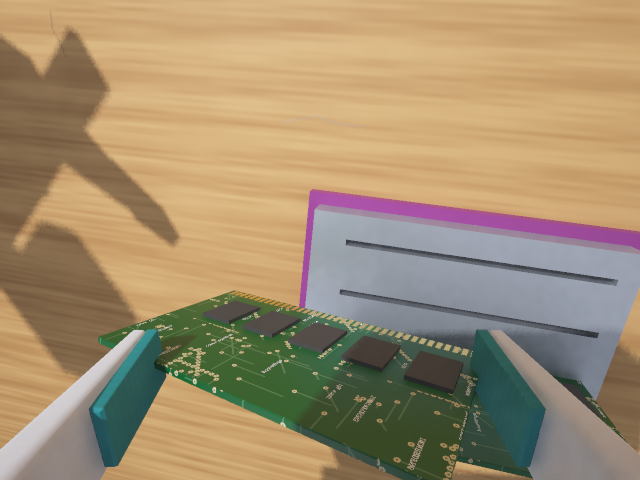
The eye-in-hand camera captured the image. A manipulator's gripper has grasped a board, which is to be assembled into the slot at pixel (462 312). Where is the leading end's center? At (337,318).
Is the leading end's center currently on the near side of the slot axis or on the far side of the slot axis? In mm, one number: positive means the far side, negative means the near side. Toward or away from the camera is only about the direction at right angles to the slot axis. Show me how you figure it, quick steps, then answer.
Leading end at (337,318), slot at (462,312)
Gap along the axis ≈ 16.2 mm
Pushed straight in, it lands at (343,295)
Its miss has a component of 21.9 px to the near side
Scale that way ≈ 2.85 px/mm
Offset = 21.9 / 2.85 = 7.7 mm
So: -7.7
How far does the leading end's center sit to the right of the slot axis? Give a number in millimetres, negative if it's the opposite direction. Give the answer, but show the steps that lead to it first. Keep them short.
Leading end at (337,318), slot at (462,312)
Gap along the axis ≈ 16.2 mm
Pushed straight in, it lands at (343,295)
Its miss has a component of 117.0 px left
Scale that way ≈ 3.18 px/mm
Offset = 117.0 / 3.18 = 36.8 mm
So: -36.8
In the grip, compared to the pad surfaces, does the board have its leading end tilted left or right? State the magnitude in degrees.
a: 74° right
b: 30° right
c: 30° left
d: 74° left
b
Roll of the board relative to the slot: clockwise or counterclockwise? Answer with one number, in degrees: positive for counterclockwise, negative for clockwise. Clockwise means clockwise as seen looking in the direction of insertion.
5
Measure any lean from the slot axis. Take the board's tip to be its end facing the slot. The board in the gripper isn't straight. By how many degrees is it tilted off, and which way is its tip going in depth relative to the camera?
11°, tip away from the camera
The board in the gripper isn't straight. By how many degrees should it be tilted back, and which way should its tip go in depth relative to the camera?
11°, tip toward the camera
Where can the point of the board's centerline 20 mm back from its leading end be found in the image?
(300,343)
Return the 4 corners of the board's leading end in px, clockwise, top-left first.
(238,291), (476,351), (475,357), (238,295)
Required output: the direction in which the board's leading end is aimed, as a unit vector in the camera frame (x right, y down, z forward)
[0.49, -0.11, 0.86]
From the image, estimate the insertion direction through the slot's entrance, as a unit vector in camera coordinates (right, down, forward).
[0.18, -0.27, 0.95]
